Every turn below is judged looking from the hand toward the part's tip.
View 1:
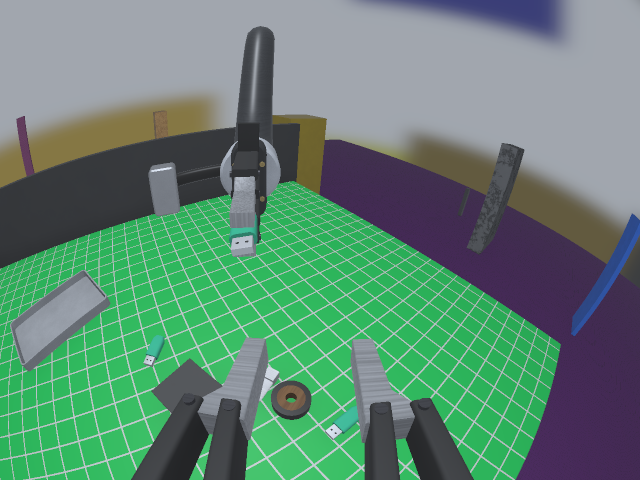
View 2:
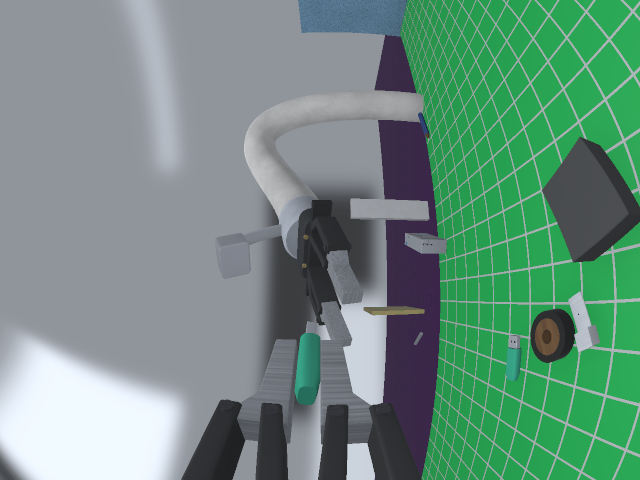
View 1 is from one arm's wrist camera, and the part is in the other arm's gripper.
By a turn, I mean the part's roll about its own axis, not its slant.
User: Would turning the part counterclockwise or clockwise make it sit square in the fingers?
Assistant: counterclockwise
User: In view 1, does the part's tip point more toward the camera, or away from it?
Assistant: toward
